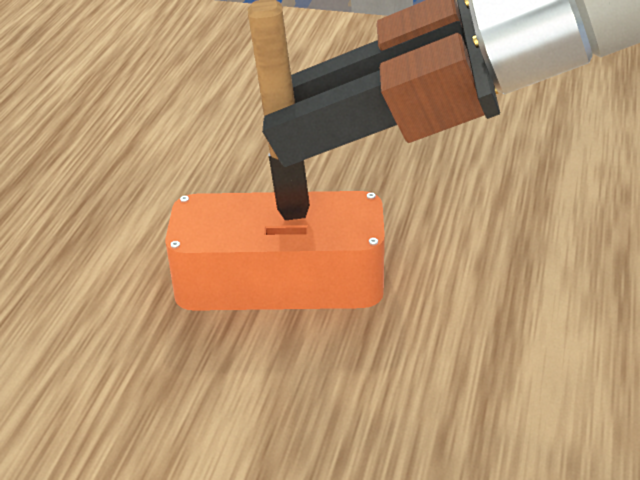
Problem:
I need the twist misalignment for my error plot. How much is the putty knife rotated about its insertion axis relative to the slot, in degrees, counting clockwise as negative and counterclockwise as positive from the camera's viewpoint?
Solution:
5°
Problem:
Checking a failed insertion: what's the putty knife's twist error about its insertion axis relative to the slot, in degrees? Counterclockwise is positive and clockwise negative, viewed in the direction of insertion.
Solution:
5°
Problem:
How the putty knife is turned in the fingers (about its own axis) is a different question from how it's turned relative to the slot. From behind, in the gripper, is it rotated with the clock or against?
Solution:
against
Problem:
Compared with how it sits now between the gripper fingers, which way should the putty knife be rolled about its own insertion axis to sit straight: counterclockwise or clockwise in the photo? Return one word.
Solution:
clockwise
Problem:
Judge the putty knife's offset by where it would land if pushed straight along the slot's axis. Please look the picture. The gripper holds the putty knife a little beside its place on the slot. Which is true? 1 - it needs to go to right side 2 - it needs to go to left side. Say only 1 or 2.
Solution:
2
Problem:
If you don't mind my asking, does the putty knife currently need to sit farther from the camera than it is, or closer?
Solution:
closer
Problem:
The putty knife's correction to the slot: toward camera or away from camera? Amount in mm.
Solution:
Toward camera, 7.8 mm.
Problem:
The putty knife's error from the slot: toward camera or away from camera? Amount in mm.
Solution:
Away from camera, 7.8 mm.
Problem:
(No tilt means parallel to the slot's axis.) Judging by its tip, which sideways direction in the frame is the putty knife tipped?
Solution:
Right
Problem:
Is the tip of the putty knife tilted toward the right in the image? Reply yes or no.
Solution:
yes
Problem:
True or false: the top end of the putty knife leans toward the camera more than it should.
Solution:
True
